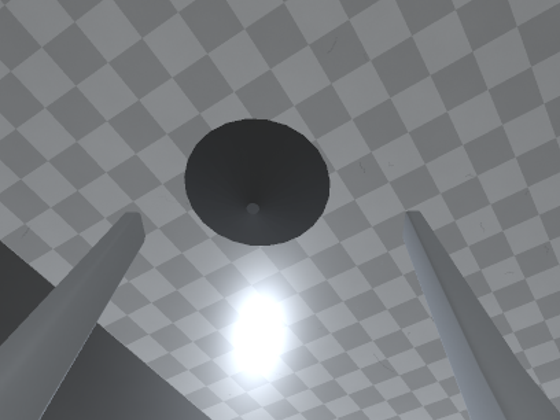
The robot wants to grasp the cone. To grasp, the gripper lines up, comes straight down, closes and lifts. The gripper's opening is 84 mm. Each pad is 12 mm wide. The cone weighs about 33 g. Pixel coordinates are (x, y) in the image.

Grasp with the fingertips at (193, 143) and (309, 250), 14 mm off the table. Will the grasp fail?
Yes
